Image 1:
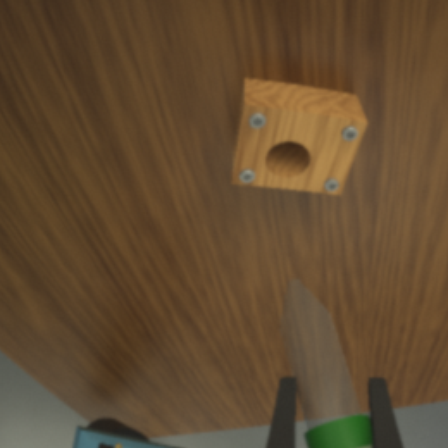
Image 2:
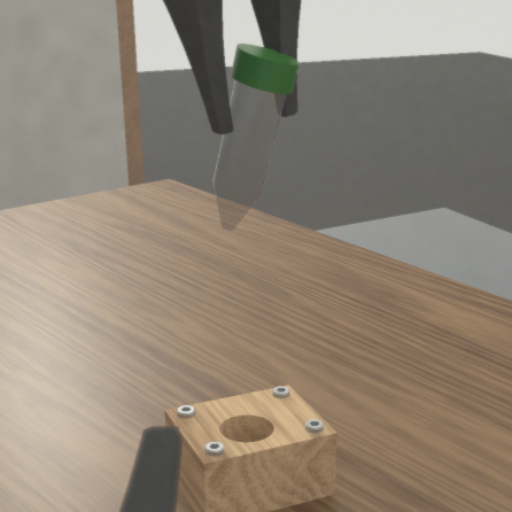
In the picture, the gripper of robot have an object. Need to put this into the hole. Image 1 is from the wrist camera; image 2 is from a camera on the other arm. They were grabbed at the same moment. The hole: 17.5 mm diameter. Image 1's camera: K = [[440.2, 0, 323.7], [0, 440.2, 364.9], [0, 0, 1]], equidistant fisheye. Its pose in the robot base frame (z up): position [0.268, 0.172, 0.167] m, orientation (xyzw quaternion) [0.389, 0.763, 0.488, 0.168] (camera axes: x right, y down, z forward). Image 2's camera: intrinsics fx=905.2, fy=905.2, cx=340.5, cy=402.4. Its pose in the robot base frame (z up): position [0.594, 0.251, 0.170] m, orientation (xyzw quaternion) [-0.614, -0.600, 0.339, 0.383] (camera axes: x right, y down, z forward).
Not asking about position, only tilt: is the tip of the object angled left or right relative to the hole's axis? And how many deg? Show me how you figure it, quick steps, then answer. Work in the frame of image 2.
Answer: Tip at (227, 228)
30 mm back along its center line: (251, 125)
If it were straight, that would be at (225, 121)
The difference has a component of 25.6 px right
At about 3.7 px/mm, that's 25.6 / 3.7 = 6.9 mm
Its back end leans asin(6.9 / 30) = 13° that way, so its tip points left
Answer: left, 13°

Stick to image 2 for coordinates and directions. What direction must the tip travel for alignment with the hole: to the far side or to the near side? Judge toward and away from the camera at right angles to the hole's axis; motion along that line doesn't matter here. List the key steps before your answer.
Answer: Image 2: tip at (227, 228), hole at (246, 428)
Image 1: tip at (293, 282), hole at (287, 159)
Let g be the gap along the axis, d the offset away from image 2's camera, and s the offset to the right in image 2
s ≈ -5.0 mm
In image 2 it looks 57.6 mm out along the axis: 0.86 g + 0.5 d = 57.6
In image 1 it looks 33.7 mm out along the axis: 0.57 g - 0.63 d + 0.52 s = 33.7
Solving: g = 65.8 mm, d = 2.0 mm
Answer: near side
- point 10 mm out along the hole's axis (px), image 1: (289, 174)
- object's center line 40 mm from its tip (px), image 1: (334, 420)
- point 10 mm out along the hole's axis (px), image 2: (246, 400)
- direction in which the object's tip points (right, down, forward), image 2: [-0.28, 0.84, 0.47]
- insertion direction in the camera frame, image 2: [-0.04, 0.88, 0.48]
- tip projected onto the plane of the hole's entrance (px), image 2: (231, 425)
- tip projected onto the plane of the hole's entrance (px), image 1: (279, 150)
